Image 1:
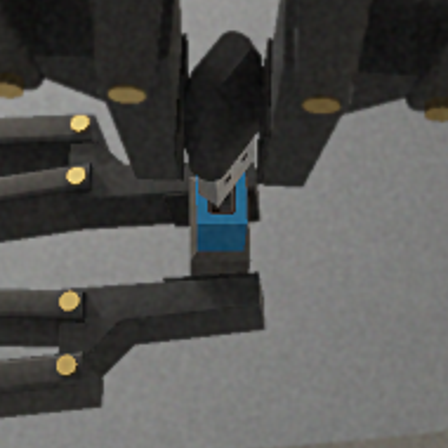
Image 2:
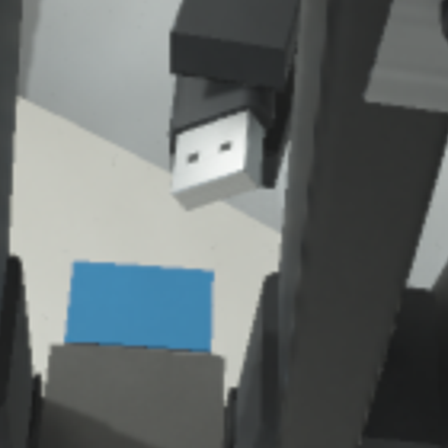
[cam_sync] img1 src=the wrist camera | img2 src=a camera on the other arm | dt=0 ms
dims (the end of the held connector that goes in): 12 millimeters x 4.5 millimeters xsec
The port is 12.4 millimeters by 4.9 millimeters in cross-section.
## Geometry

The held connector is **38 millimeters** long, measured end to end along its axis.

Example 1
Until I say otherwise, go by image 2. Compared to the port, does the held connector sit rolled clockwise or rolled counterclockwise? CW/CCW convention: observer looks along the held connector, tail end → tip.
clockwise

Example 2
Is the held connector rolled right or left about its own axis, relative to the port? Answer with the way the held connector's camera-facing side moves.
left

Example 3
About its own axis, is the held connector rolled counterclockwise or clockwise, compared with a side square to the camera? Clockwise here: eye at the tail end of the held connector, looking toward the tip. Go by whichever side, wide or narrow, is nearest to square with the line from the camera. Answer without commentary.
clockwise

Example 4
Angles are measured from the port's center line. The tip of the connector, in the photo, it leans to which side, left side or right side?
left

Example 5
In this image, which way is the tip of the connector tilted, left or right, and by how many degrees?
Left, 3 degrees

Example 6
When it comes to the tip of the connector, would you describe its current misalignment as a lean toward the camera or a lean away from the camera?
Away

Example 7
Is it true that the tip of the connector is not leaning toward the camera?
Yes

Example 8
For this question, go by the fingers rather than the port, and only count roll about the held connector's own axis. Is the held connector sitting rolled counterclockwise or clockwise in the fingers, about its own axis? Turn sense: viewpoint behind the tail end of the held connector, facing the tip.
clockwise
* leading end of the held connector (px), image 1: (226, 176)
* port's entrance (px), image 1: (221, 185)
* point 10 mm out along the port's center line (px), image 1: (222, 160)
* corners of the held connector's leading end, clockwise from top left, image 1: (235, 146), (255, 158), (218, 207), (198, 194)
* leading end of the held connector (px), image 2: (214, 191)
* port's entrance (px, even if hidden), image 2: (141, 290)
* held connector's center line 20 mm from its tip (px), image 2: (224, 94)
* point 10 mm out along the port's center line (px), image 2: (145, 234)
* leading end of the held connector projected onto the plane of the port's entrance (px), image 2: (212, 297)
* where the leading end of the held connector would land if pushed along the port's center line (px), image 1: (223, 224)

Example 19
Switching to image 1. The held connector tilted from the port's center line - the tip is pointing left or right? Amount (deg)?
right, 3°

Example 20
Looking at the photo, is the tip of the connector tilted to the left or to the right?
To the right.
